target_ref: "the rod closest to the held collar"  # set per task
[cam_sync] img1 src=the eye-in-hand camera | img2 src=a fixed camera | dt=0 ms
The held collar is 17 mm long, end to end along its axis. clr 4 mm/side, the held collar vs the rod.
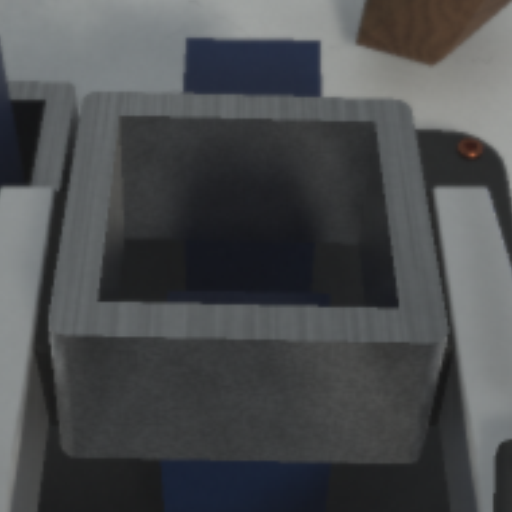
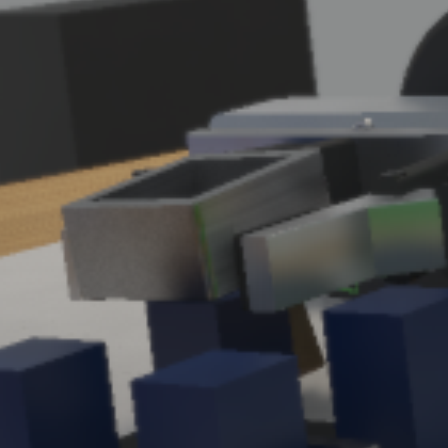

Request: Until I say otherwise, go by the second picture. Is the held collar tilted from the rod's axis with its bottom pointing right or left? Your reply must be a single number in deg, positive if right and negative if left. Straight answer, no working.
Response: 5

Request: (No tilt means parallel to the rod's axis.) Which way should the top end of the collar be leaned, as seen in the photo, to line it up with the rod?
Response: Right

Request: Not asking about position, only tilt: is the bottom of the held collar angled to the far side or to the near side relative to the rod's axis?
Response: far side

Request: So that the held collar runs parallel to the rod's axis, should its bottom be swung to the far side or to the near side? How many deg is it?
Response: 3° to the near side
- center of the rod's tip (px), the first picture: (247, 358)
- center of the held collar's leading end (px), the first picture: (242, 327)
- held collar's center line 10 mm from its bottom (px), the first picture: (245, 256)
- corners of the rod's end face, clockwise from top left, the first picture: (168, 290), (329, 293), (334, 432), (157, 429)
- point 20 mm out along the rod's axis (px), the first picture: (249, 229)
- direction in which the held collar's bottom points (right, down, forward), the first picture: [-0.04, 0.74, 0.68]
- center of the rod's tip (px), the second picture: (215, 291)
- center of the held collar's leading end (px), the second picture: (211, 268)
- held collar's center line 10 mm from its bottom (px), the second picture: (199, 214)
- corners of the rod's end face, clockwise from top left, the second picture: (144, 301), (215, 278), (285, 281), (214, 304)
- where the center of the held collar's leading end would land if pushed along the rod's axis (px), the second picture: (214, 292)
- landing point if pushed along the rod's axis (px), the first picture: (241, 352)
